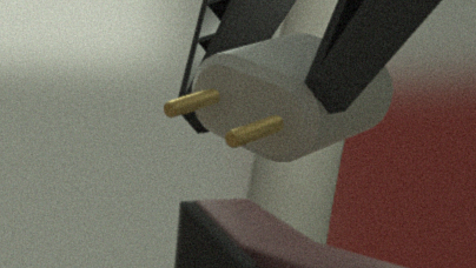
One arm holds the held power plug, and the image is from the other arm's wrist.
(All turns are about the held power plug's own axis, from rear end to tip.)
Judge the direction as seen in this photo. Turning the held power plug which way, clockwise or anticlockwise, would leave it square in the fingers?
Anticlockwise

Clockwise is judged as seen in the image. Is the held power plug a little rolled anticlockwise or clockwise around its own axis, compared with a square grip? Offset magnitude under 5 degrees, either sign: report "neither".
Clockwise

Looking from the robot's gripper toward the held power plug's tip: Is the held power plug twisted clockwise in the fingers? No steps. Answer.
No

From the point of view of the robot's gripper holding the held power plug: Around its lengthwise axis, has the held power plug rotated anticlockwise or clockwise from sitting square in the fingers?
Anticlockwise
